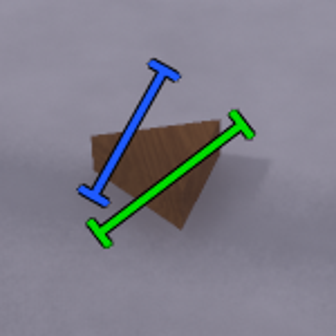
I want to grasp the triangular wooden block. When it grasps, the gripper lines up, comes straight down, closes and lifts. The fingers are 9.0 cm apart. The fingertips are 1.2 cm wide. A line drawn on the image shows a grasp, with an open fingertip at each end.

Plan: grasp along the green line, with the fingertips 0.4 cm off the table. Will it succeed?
Yes.
